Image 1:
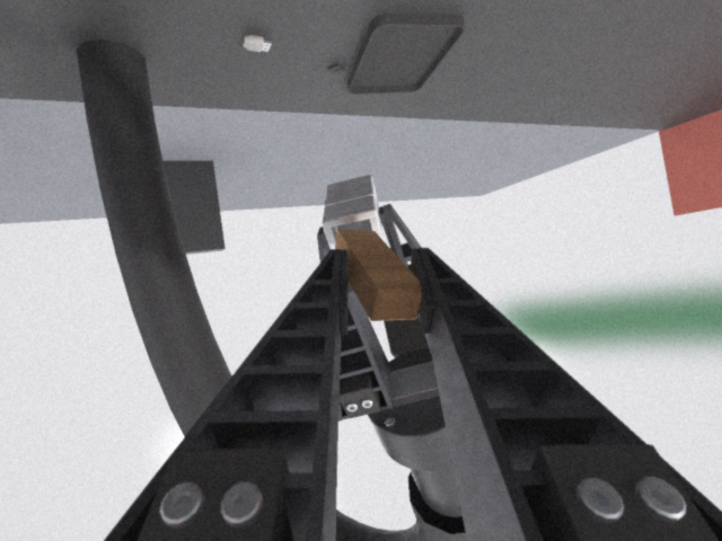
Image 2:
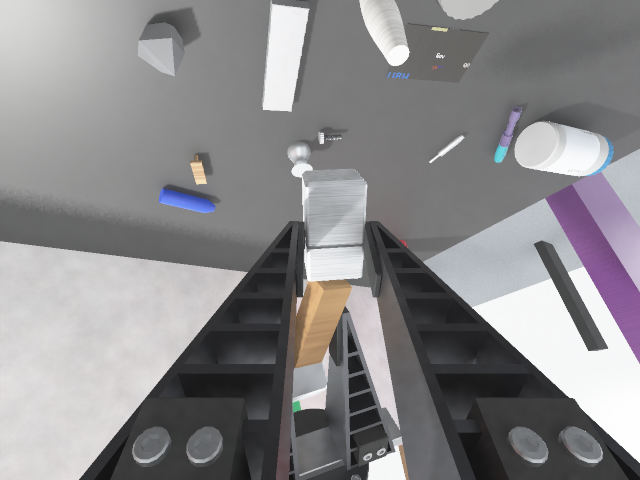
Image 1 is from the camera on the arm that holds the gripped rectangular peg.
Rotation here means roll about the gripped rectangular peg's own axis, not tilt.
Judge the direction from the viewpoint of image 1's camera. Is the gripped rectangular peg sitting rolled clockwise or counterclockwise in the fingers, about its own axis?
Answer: Clockwise
